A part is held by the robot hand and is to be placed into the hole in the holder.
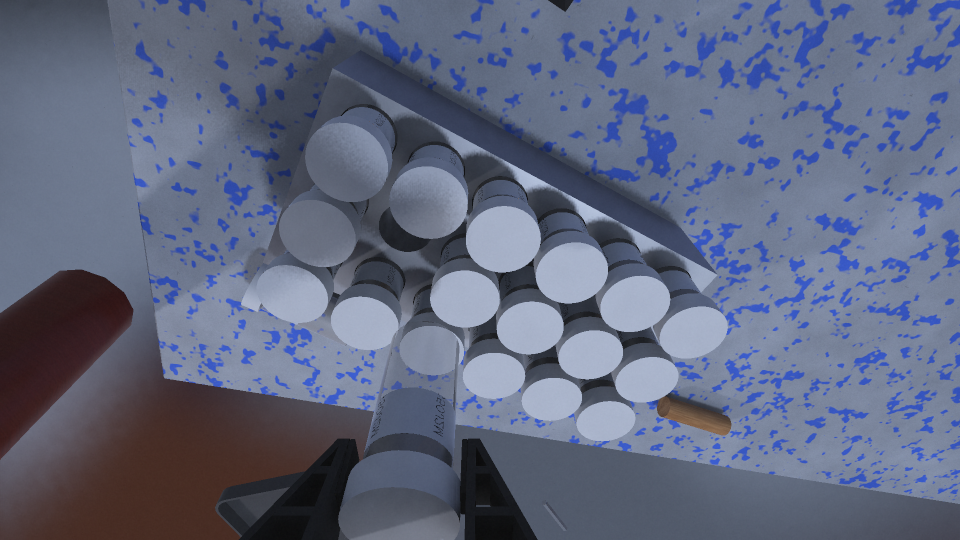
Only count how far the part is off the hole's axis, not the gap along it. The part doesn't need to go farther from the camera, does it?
No, it doesn't.

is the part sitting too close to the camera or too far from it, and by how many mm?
too far from the camera, 8.2 mm

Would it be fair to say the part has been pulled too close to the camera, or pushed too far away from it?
pushed

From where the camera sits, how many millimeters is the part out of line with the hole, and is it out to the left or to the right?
18.6 mm, to the right
